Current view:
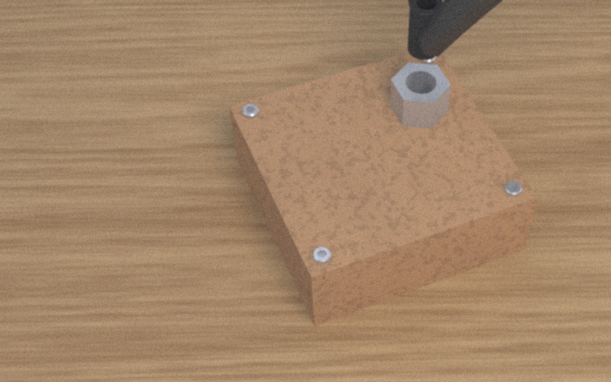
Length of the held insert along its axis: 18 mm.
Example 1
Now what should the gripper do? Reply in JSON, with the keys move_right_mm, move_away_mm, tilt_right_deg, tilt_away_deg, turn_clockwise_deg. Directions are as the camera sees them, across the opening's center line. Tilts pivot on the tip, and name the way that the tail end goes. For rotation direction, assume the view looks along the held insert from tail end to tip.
{"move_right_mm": 0.0, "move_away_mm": -0.1, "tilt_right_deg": 0, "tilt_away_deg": 0, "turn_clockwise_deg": 0}
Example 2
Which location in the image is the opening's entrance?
[420, 82]
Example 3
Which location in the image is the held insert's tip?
[423, 48]
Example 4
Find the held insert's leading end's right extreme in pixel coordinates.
[439, 49]
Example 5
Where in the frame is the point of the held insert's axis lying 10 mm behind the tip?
[425, 23]
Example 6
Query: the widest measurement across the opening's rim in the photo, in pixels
31
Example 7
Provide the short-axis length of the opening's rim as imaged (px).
23
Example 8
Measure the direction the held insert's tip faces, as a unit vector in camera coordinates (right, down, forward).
[-0.03, 0.56, 0.82]
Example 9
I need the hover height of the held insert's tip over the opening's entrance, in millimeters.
14.5
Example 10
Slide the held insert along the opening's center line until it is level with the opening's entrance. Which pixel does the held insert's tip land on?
[420, 82]
